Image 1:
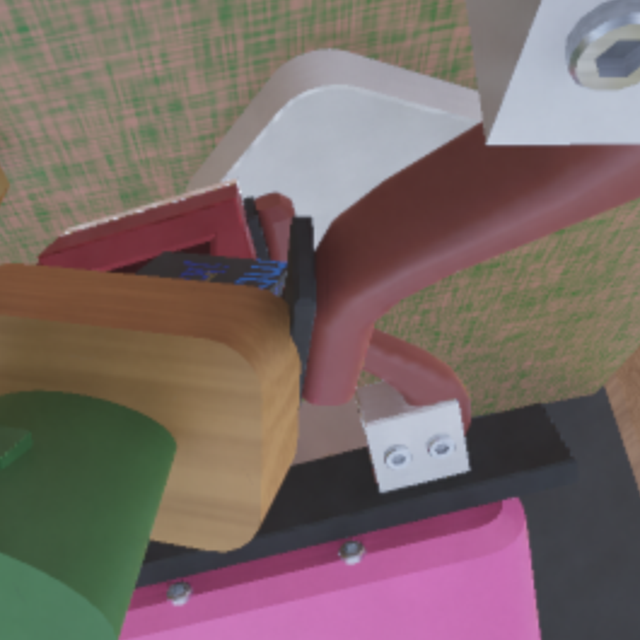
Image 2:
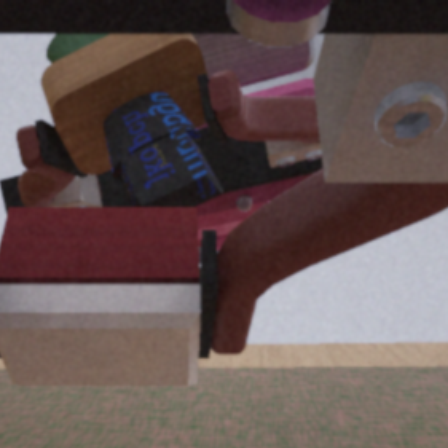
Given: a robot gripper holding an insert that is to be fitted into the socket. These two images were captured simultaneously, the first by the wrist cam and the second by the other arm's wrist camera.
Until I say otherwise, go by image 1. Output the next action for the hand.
Swing the insert's tail end 16° right and 5° up in the image, pivoting on its tip. Roll it 17° counterclockwise, as seen from its tail end. Move the insert 11 mm left and 4 mm down in the image. Then guide it straight in.
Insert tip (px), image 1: [228, 277]
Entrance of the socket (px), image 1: [153, 285]
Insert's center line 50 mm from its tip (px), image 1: [44, 462]
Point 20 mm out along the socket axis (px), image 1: [137, 323]
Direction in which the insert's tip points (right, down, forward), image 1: [0.31, -0.44, 0.84]
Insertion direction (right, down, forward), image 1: [0.02, -0.38, 0.92]
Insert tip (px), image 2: [178, 201]
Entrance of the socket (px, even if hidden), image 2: [109, 246]
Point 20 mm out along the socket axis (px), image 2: [116, 174]
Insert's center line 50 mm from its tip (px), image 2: [115, 68]
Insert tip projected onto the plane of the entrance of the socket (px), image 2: [178, 250]
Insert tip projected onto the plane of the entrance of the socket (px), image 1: [230, 257]

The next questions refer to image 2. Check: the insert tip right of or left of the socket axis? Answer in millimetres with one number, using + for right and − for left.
12
